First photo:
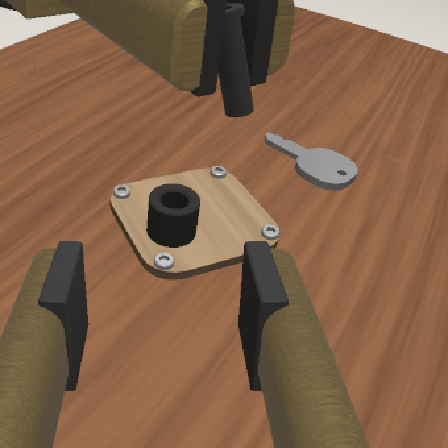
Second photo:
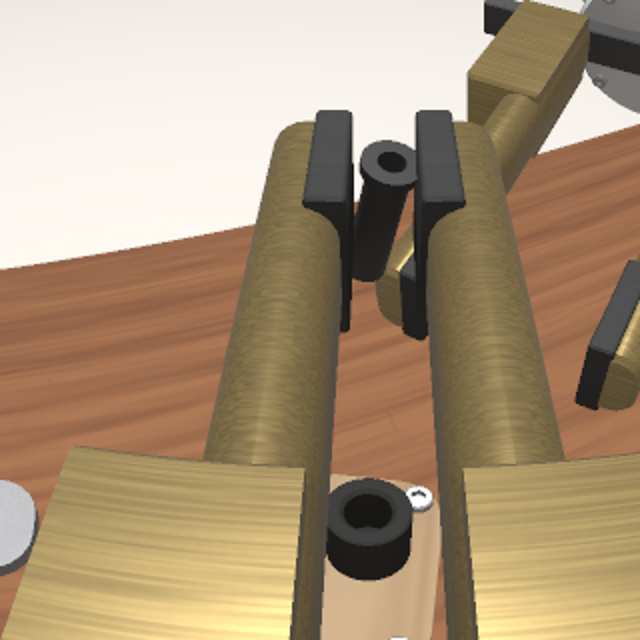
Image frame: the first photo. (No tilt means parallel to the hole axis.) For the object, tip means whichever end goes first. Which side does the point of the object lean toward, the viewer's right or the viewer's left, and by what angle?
The viewer's right, 16°
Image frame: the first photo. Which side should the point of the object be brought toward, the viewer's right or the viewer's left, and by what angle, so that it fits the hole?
The viewer's left, 16°
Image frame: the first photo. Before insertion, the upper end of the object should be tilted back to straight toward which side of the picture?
Right
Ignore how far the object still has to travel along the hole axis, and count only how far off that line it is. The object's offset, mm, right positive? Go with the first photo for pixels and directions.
14.9 mm
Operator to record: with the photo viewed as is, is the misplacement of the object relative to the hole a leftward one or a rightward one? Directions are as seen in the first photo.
Rightward
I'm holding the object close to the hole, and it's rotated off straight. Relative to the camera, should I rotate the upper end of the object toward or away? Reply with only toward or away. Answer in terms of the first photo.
toward
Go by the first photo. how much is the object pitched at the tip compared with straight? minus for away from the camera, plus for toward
+5°
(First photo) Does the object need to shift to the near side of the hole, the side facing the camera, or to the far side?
far
